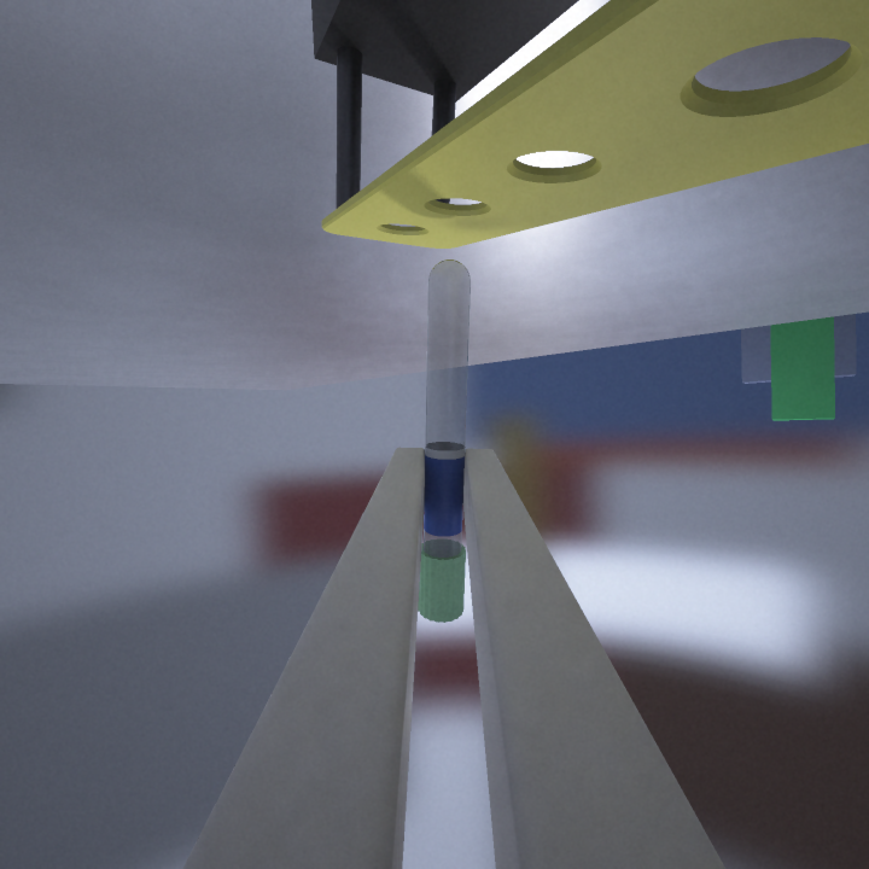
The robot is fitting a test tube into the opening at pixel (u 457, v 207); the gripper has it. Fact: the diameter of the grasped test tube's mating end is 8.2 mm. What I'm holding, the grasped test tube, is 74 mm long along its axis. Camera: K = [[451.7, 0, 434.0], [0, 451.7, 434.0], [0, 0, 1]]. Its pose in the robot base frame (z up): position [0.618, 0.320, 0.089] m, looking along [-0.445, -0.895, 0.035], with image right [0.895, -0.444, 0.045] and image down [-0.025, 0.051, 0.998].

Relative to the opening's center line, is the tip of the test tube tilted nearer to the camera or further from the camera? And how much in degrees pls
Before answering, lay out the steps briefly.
If it were straight, the test tube would be seen about 82° from end-on
It's seen about 81° from end-on
Its tail end leans 82 - 81 = 1° nearer to the camera, so its tip points further from the camera
So: Further, 1°
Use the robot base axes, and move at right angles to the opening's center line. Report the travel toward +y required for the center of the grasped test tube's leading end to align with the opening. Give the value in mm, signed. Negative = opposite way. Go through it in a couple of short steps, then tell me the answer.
Move to the right ≈ 0.7 mm, along [0.90, -0.43, 0.11]
Move further from the camera ≈ -12.5 mm, along [-0.40, -0.89, -0.20]
y: 0.7 × -0.43 + -12.5 × -0.89 = 10.8 mm
So: 10.8
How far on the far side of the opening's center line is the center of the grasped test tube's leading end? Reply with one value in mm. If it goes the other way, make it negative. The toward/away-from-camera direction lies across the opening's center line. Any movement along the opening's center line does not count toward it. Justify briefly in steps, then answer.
Tip at (450, 260), opening at (457, 207)
Gap along the axis ≈ 6.3 mm
Pushed straight in, it lands at (452, 224)
Its miss has a component of 17.0 px further from the camera
Scale that way ≈ 1.35 px/mm
Offset = 17.0 / 1.35 = 12.6 mm
So: 12.6
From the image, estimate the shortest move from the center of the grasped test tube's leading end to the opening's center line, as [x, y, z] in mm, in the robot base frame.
[5.7, 10.9, 2.6]
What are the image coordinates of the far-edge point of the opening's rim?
(456, 214)
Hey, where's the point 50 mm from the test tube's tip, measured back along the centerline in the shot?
(443, 507)
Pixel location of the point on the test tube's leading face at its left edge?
(440, 259)
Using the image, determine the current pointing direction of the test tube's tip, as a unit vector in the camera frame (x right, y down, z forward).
[0.02, -0.98, -0.21]
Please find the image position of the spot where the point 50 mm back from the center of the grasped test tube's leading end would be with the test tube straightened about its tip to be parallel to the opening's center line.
(435, 504)
